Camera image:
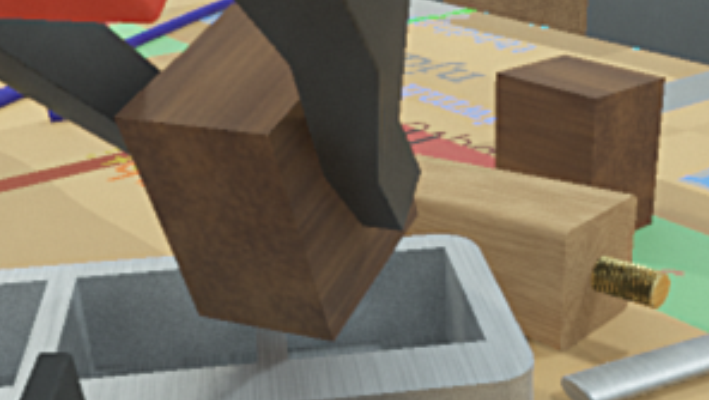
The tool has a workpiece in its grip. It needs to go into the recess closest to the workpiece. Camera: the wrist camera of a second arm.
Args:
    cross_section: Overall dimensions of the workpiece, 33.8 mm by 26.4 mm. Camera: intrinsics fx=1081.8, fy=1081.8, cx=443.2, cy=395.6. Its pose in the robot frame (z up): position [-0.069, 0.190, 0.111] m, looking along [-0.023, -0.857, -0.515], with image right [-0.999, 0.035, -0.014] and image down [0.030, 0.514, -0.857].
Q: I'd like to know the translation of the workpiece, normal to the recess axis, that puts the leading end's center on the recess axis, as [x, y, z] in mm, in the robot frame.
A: [-10.8, 2.9, 0.0]
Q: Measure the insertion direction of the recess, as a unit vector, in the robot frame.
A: [0.00, 0.00, -1.00]
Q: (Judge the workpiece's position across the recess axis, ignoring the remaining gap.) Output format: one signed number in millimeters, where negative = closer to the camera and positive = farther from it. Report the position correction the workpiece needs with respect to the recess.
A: -3.6
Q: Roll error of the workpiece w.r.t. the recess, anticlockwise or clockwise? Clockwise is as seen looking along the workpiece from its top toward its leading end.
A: clockwise
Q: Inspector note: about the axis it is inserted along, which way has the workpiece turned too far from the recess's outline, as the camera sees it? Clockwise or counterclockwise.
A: clockwise
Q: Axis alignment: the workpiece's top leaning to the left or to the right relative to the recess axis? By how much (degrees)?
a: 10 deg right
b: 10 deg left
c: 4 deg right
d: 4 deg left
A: b
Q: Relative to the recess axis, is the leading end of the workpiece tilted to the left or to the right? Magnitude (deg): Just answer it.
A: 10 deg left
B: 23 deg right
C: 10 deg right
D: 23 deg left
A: C
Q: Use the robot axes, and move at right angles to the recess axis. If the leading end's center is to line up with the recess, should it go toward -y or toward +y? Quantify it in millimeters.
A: 2.9 mm +y
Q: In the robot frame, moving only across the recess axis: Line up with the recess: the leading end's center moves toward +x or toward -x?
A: -x
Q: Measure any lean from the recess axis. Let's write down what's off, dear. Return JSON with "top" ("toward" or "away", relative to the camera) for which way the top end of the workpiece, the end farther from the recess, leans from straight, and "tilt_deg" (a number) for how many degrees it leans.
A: {"top": "toward", "tilt_deg": 14}
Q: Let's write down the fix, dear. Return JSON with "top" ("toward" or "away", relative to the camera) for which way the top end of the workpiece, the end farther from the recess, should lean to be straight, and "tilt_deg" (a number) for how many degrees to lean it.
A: {"top": "away", "tilt_deg": 14}
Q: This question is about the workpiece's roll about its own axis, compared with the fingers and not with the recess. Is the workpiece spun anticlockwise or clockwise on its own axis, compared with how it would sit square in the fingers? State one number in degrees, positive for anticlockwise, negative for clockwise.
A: -1
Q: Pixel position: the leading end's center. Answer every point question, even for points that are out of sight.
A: (311, 264)
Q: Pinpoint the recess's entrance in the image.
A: (374, 297)
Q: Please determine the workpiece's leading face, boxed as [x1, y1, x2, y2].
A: [199, 198, 418, 342]
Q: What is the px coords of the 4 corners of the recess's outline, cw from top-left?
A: (277, 260), (444, 246), (487, 340), (288, 359)
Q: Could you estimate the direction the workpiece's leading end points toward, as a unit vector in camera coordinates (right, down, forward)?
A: [0.15, 0.68, 0.71]
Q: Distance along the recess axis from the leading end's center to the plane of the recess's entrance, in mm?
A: 5.4 mm
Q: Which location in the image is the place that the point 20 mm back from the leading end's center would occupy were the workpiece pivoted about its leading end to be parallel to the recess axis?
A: (302, 153)
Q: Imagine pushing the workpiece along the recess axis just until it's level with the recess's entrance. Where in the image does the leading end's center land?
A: (313, 292)
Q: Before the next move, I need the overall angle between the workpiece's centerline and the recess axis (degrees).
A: 17
